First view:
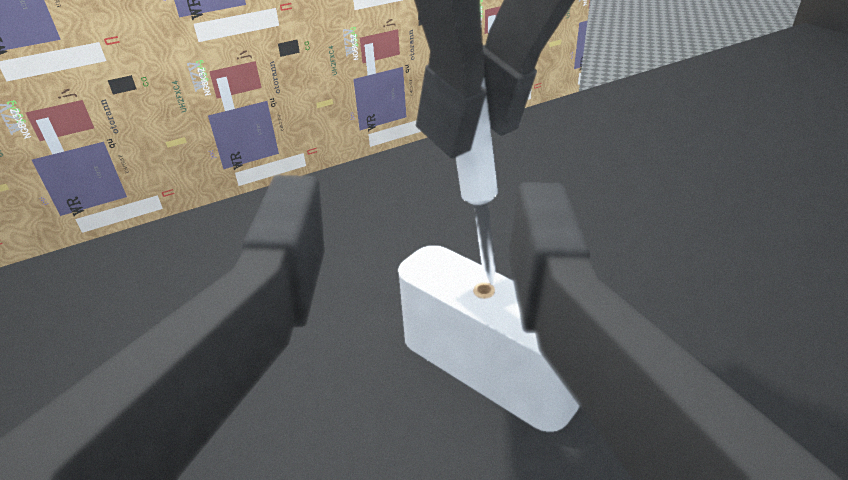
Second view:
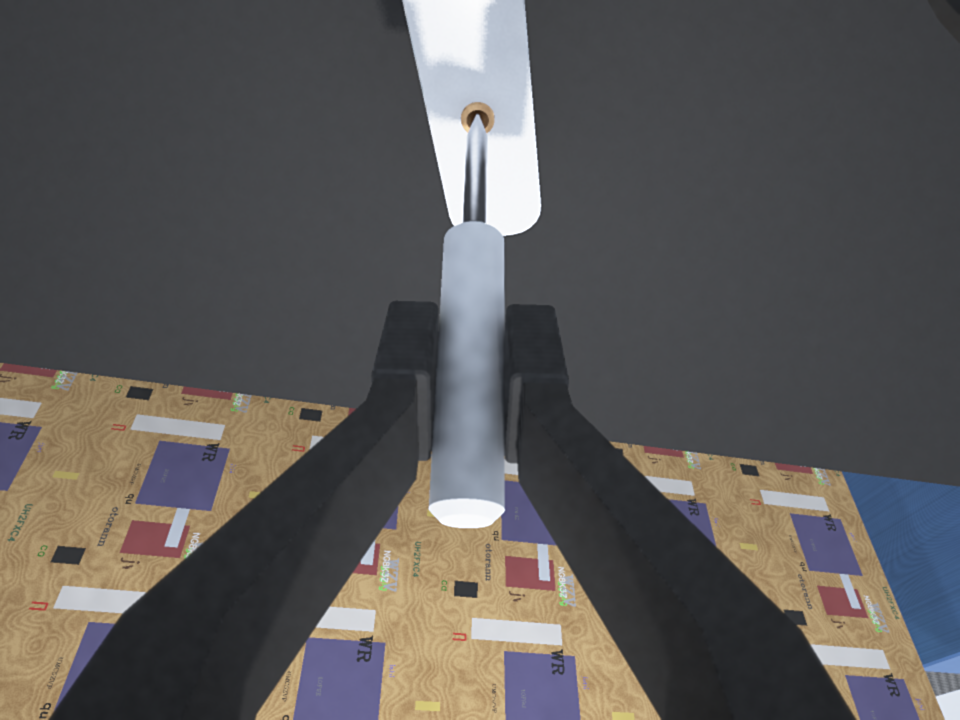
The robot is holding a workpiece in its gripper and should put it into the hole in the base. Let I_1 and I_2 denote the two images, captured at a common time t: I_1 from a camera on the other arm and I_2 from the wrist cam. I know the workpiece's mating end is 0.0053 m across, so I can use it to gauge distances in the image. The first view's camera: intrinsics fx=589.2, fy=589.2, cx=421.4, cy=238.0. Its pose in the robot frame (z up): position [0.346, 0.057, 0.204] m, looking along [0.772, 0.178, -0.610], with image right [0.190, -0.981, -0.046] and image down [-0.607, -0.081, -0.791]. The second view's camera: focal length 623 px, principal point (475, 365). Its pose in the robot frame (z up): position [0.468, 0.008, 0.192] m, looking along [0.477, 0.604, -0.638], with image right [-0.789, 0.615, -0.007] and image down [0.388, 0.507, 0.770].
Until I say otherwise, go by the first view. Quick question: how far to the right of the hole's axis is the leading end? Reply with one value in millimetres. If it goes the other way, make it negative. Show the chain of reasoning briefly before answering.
Leading end at (491, 284), hole at (484, 289)
Gap along the axis ≈ 5.0 mm
Pushed straight in, it lands at (491, 294)
Its miss has a component of 7.5 px to the right
Scale that way ≈ 2.55 px/mm
Offset = 7.5 / 2.55 = 2.9 mm
Answer: 2.9
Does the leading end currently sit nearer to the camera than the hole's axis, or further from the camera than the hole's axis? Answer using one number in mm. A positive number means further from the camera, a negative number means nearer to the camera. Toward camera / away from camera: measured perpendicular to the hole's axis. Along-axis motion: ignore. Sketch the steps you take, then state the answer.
The first view: leading end at (491, 284), hole at (484, 289)
The second view: leading end at (477, 115), hole at (477, 120)
Let g be the gap along the axis, d the offset away from the first view's camera, and s the offset to the right in the first view
s ≈ 3.0 mm
In the first view it looks 1.8 mm out along the axis: 0.74 g + 0.68 d - 0.01 s = 1.8
In the second view it looks 0.0 mm across the axis (right is positive): -0.73 d - 0.68 s = 0.0
Solving: g = 5.0 mm, d = -2.8 mm
Answer: -2.8
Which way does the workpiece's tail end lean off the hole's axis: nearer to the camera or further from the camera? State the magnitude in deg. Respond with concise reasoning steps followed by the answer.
Leading end at (491, 284)
50 mm back along its center line: (475, 165)
If it were straight, that would be at (495, 174)
The difference has a component of 11.2 px further from the camera
At about 1.52 px/mm, that's 11.2 / 1.52 = 7.4 mm
Its tail end leans asin(7.4 / 50) = 9° that way, so its leading end points nearer to the camera
Answer: further, 9°
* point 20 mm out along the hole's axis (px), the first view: (485, 249)
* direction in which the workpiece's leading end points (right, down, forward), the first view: [0.17, 0.87, 0.47]
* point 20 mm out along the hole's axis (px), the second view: (477, 165)
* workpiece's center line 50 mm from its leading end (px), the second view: (472, 284)
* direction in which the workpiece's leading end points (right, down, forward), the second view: [0.02, -0.88, 0.47]
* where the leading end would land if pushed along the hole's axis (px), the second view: (477, 105)
